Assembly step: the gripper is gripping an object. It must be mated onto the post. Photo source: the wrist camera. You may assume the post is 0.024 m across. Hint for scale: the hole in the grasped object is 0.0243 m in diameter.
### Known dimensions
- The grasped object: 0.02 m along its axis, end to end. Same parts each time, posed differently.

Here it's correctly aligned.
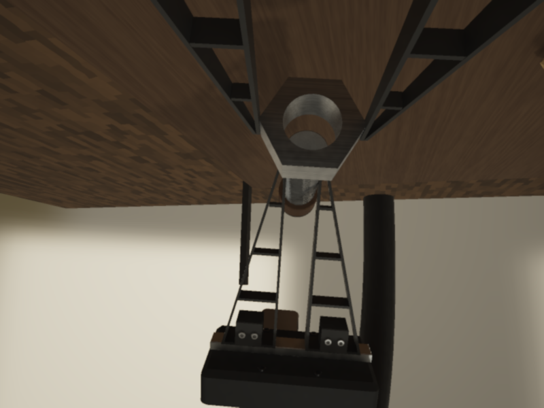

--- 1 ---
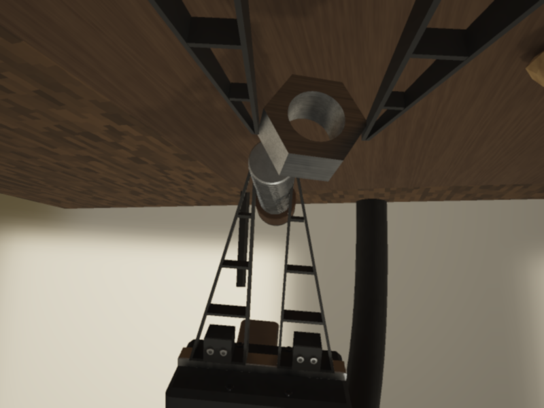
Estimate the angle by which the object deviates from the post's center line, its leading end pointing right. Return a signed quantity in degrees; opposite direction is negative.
-10

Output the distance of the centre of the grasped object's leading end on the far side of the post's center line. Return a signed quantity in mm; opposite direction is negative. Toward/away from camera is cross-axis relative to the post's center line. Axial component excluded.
8

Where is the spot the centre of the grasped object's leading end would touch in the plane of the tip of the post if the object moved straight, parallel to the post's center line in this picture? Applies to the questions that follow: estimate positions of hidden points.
[303, 146]

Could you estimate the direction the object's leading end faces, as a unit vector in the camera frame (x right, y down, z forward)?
[-0.16, 0.36, 0.92]

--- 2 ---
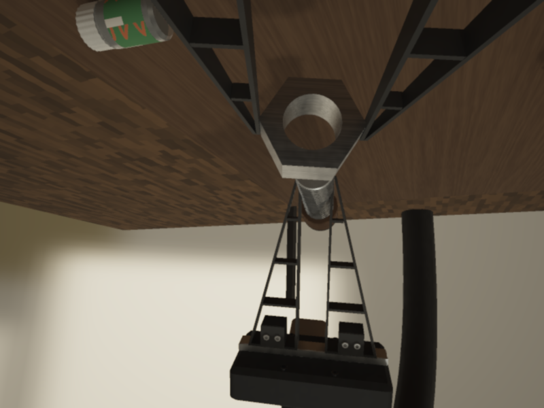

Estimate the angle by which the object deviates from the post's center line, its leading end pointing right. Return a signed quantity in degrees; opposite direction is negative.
-7

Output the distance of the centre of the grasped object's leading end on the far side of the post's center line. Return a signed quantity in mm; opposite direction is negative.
0

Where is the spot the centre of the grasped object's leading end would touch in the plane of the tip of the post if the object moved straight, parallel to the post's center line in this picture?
[313, 170]

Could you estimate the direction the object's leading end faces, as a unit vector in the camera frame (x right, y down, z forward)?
[0.03, 0.18, 0.98]

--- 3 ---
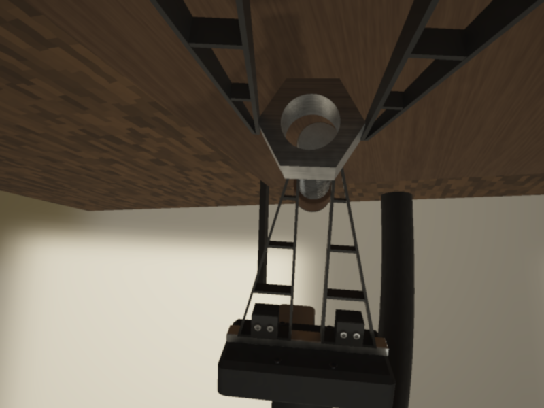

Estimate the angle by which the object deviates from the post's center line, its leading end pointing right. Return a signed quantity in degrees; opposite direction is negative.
3

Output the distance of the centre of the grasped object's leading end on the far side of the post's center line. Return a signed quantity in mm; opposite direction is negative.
-5

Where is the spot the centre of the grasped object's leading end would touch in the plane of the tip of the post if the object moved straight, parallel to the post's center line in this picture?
[310, 151]

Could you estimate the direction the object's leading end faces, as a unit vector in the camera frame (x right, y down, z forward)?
[0.13, 0.19, 0.97]

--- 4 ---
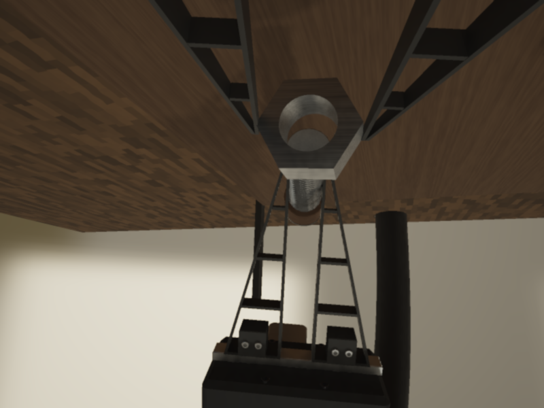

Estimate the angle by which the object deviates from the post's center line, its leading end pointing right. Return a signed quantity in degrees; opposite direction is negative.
8

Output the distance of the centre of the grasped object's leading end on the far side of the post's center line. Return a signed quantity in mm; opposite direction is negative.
0

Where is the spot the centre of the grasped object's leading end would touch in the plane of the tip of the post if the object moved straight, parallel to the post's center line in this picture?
[312, 150]

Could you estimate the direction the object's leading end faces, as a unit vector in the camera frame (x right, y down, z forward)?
[0.21, 0.16, 0.96]

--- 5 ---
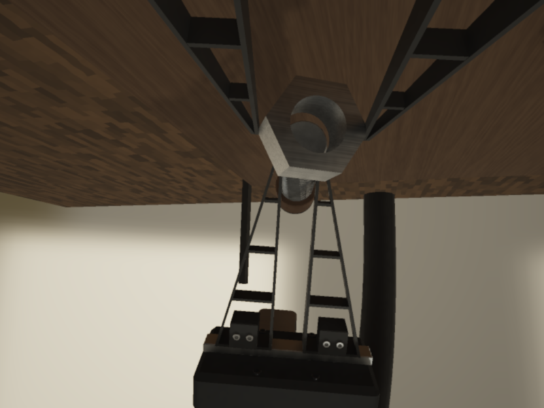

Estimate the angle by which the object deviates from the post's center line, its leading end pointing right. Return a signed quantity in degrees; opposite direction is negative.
-14

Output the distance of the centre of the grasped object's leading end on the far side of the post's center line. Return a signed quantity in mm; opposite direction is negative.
0

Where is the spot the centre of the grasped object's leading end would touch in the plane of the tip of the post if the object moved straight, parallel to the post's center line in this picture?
[303, 142]

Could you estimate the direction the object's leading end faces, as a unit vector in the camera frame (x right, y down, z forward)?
[-0.21, 0.11, 0.97]

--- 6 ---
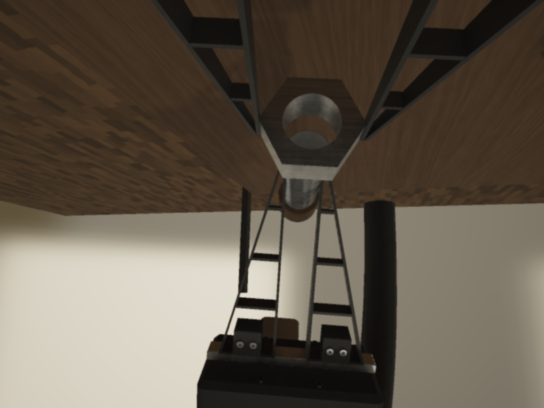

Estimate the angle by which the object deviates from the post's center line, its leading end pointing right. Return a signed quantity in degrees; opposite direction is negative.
1

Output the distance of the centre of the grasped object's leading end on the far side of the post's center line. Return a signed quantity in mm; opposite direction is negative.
2

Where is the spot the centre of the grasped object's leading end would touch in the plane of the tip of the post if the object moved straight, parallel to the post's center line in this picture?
[308, 147]

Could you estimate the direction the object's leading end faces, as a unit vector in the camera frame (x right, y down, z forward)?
[0.04, 0.21, 0.98]
